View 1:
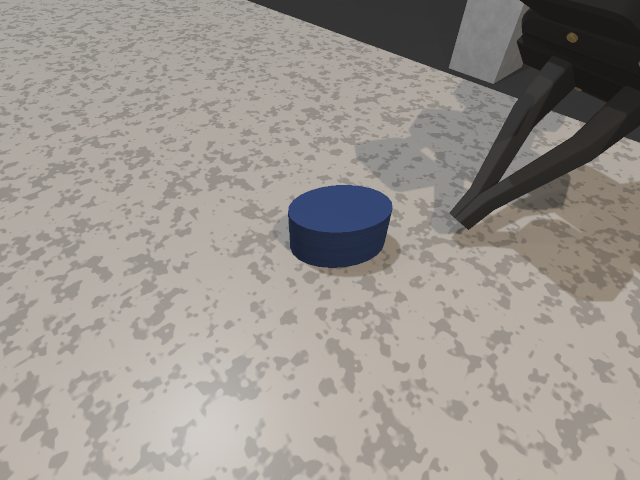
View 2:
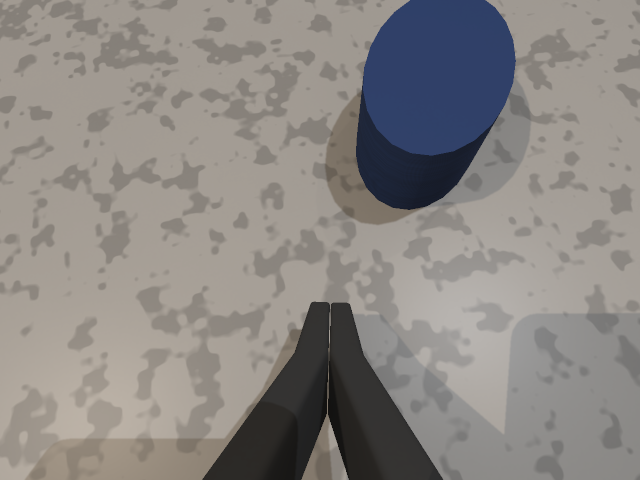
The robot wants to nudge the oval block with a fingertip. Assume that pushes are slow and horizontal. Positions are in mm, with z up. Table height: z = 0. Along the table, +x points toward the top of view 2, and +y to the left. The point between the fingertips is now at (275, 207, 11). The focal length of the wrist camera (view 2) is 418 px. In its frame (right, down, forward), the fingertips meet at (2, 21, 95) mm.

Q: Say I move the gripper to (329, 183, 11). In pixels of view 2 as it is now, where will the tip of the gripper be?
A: (415, 134)

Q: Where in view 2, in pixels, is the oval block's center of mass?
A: (427, 102)

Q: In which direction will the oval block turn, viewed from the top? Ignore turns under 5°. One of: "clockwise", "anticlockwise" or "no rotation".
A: no rotation
